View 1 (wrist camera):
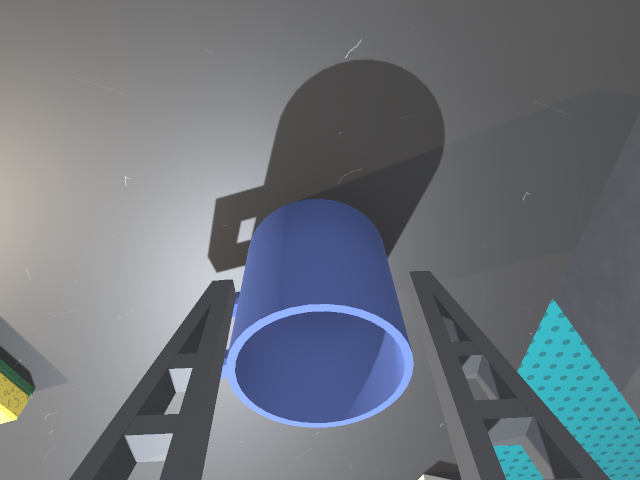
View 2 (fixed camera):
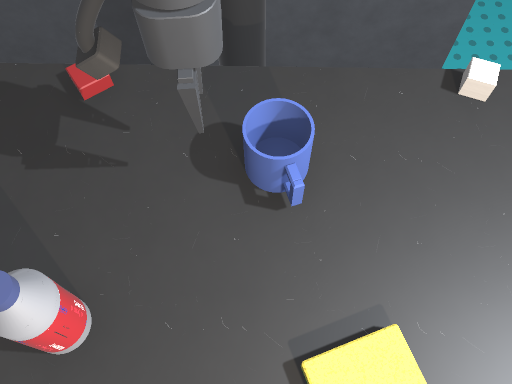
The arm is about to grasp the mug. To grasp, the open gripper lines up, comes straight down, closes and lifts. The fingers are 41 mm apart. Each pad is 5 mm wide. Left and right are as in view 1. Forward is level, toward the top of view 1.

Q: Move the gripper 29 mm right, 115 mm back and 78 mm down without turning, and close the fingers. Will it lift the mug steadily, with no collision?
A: No

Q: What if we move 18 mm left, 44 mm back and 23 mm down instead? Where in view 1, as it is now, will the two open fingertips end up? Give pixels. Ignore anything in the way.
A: (206, 342) and (327, 336)

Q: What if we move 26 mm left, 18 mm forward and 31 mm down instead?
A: (145, 162) and (296, 155)
